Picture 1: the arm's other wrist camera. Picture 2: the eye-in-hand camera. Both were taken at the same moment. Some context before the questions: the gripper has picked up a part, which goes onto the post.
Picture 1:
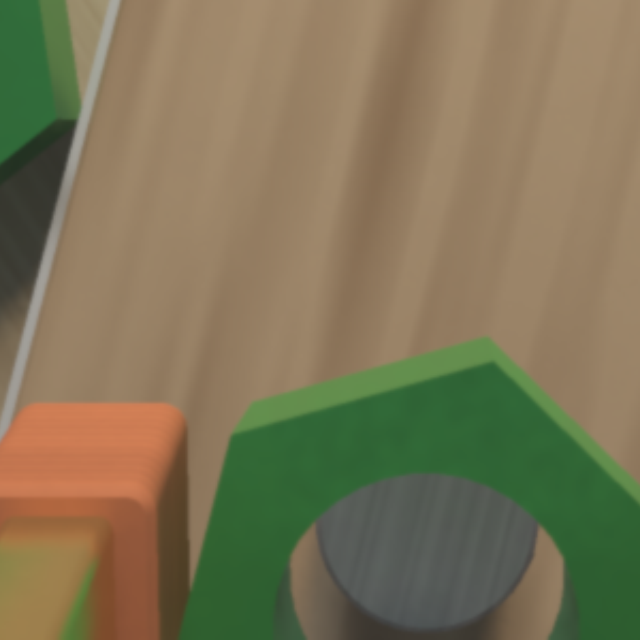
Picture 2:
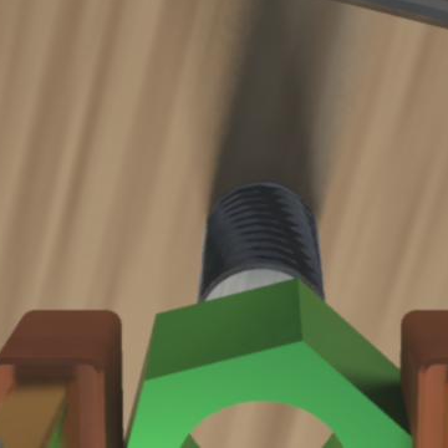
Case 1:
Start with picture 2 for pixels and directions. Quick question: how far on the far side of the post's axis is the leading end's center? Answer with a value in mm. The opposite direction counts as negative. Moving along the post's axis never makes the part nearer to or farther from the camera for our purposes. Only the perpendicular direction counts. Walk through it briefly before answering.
Leading end at [261, 402], post at [261, 326]
Gap along the axis ≈ 16.8 mm
Pushed straight on, it lands at [261, 327]
Its miss has a component of 0.9 px away from the camera
Scale that way ≈ 7.73 px/mm
Offset = 0.9 / 7.73 = 0.1 mm
Answer: 0.1
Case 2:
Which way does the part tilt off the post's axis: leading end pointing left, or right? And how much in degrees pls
0°
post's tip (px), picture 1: [427, 521]
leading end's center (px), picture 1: [427, 573]
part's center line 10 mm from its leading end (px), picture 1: [426, 611]
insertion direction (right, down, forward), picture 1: [0.00, 0.03, 1.00]
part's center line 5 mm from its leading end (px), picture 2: [261, 429]
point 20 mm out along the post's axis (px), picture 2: [261, 418]
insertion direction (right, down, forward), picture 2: [0.00, -0.30, 0.95]
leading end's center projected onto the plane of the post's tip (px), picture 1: [427, 520]
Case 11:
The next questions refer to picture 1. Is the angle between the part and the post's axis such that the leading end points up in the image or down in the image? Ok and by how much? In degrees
0°
